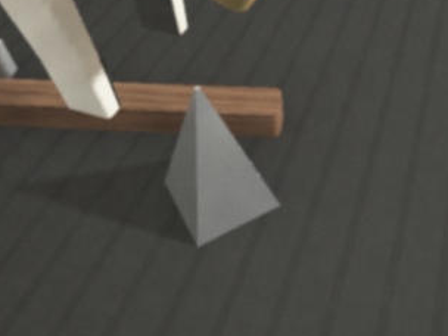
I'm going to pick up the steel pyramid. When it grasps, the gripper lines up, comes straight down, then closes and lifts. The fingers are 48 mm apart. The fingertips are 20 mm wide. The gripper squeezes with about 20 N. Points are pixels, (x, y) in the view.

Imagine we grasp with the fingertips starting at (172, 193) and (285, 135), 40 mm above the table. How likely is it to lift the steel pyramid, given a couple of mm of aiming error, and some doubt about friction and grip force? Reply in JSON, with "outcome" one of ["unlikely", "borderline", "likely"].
{"outcome": "unlikely"}
